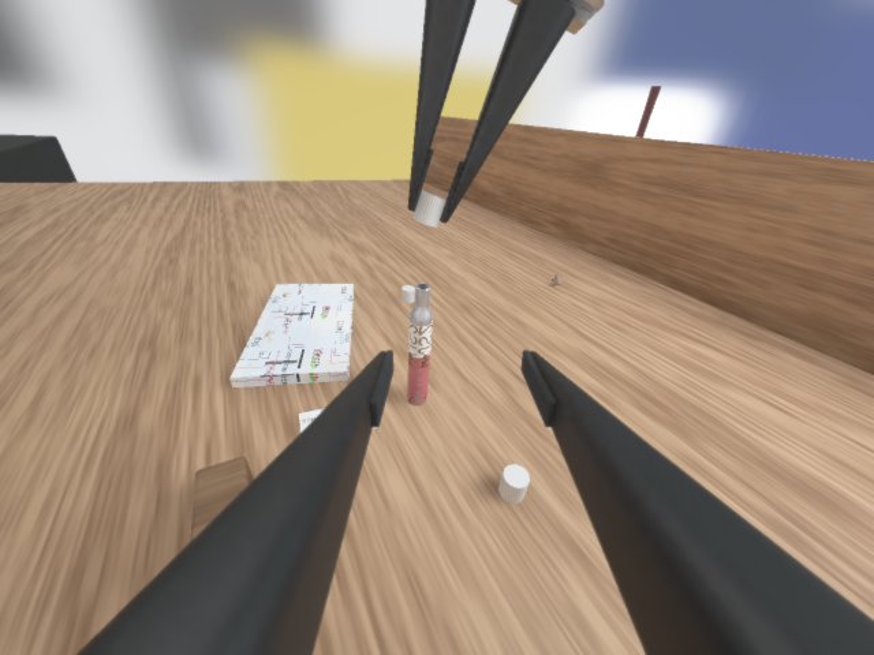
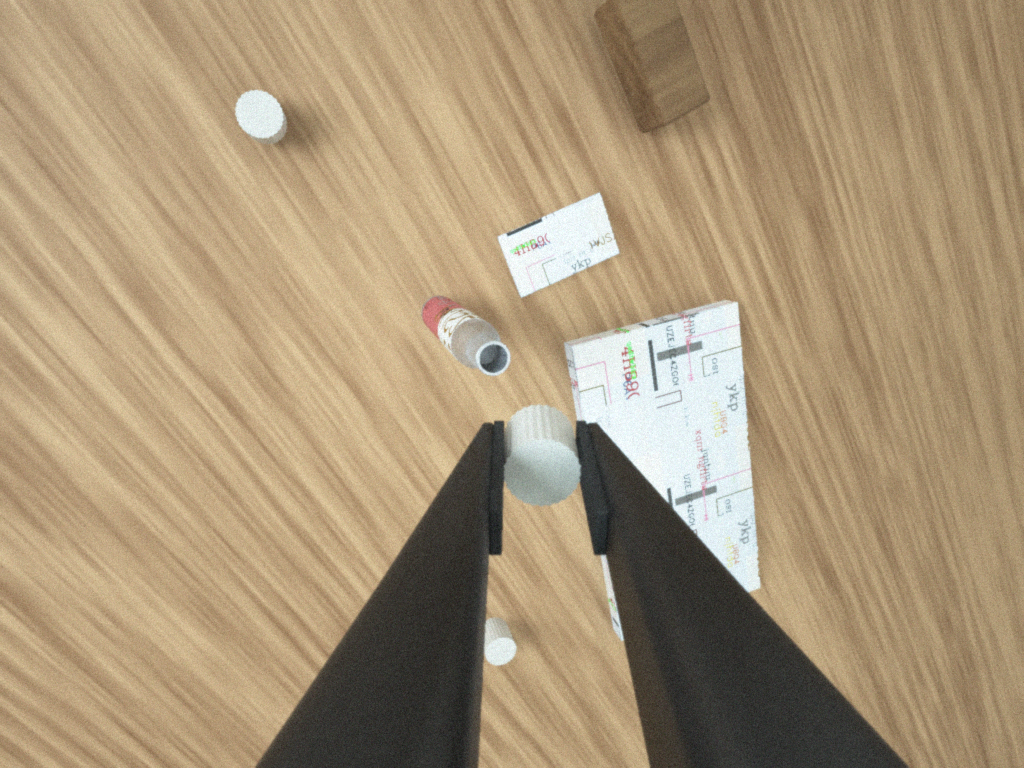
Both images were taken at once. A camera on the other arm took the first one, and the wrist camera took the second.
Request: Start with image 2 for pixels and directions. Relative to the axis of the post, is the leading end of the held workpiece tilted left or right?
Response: right
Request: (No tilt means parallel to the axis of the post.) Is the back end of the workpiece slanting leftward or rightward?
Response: It slants leftward.
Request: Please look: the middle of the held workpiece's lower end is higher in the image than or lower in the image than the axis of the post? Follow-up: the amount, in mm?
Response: lower, 11.4 mm
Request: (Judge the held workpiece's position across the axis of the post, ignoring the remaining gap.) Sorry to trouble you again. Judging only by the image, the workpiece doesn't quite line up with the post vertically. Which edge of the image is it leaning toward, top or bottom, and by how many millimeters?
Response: Bottom, 11.4 mm
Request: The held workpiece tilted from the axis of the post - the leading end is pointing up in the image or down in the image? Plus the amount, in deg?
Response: up, 8°
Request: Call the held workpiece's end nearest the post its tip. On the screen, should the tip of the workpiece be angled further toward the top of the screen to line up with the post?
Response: No
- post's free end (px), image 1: (422, 286)
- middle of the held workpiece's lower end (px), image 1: (425, 222)
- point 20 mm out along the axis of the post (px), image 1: (424, 260)
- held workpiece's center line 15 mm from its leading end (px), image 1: (432, 200)
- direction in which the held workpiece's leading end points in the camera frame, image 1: [-0.34, 0.86, 0.38]
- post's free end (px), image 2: (493, 358)
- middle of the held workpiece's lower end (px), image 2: (538, 435)
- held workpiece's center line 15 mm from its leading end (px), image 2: (541, 466)
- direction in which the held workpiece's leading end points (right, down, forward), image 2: [0.00, -0.39, 0.92]
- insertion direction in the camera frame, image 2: [-0.27, -0.24, 0.93]
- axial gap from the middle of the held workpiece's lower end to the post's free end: 42.3 mm
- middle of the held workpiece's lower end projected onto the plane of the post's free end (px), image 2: (497, 393)
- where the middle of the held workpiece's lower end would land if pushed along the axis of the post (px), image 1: (422, 279)
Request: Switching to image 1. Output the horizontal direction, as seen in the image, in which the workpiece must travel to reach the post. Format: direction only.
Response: right
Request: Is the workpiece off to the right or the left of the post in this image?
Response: The left
